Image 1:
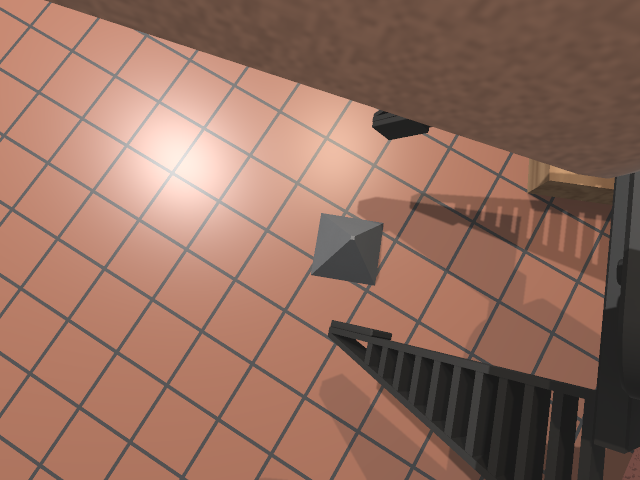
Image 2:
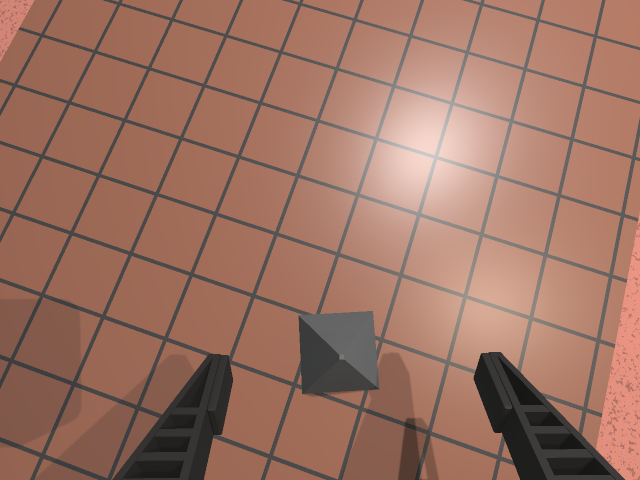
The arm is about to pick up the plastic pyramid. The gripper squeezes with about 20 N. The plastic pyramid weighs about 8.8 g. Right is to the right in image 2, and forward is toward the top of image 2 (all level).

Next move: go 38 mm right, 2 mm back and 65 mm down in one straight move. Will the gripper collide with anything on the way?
Yes.
